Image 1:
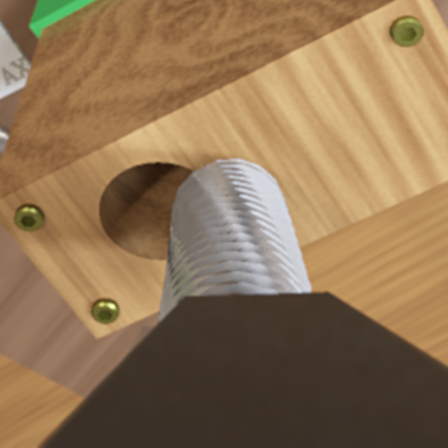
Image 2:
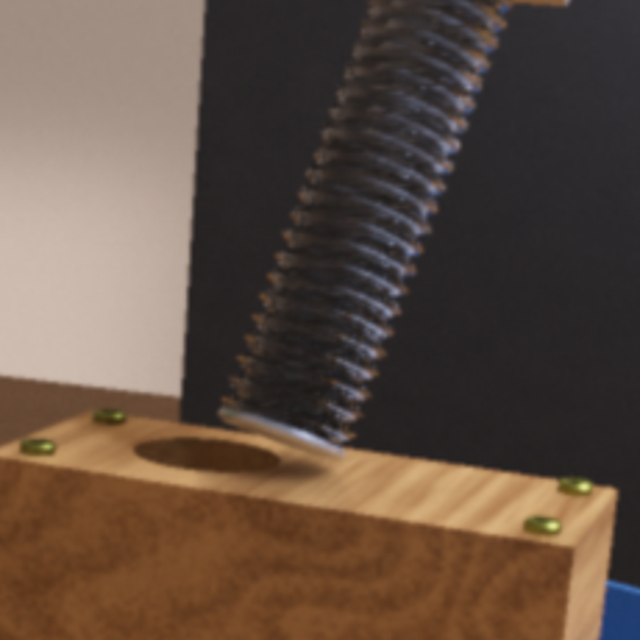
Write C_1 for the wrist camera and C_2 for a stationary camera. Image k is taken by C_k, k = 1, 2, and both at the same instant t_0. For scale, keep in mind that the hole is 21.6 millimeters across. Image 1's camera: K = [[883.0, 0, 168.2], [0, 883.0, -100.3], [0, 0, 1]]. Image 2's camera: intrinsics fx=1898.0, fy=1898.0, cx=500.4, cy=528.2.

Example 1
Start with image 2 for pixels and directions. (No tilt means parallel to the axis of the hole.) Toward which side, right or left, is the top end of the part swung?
right
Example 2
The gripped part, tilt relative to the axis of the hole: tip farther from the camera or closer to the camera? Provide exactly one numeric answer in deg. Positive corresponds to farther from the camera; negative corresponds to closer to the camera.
-16
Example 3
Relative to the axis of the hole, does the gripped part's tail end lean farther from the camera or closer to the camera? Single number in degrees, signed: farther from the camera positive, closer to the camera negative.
16
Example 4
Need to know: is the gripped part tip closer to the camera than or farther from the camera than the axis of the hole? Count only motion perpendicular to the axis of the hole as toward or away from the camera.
closer
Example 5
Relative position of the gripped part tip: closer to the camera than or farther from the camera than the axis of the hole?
closer
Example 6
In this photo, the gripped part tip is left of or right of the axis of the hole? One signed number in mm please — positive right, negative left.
10.4
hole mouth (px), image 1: (159, 212)
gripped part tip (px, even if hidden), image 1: (229, 215)
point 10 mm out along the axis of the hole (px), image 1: (157, 253)
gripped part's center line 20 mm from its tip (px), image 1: (233, 260)
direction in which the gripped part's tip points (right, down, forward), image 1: [0.05, 0.02, 1.00]
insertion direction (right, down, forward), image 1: [0.02, -0.36, 0.93]
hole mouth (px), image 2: (207, 454)
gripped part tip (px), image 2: (280, 440)
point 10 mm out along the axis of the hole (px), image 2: (211, 387)
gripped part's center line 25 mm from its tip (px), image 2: (340, 277)
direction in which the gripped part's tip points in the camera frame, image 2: [-0.34, 0.94, -0.05]
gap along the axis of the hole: 4.5 mm
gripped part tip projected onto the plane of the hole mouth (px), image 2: (278, 471)
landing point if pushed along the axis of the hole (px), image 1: (228, 197)
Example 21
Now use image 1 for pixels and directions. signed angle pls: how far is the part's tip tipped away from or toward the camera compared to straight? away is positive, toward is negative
+22°
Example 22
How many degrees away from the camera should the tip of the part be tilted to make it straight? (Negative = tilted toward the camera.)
-22°
